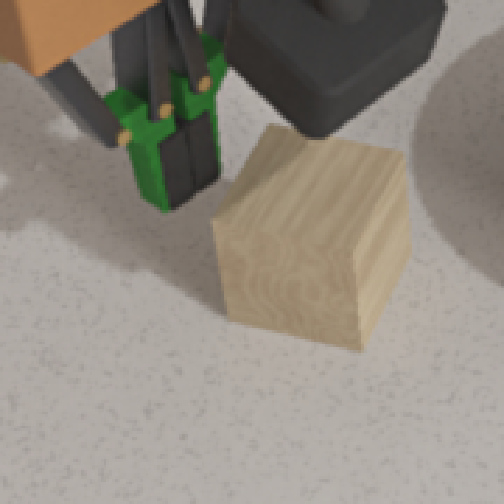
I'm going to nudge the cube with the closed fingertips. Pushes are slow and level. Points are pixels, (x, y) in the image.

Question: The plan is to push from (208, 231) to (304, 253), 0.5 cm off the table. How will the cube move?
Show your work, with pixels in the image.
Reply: In the image, it goes mostly right.
The center of mass is at (315, 237). Projected to the push's height, it's at (320, 275).
The push's line passes above the center of mass.
Pushing right, above the center of mass, turns it clockwise.
Answer: It slides, and turns clockwise by about 25° (seen from above).
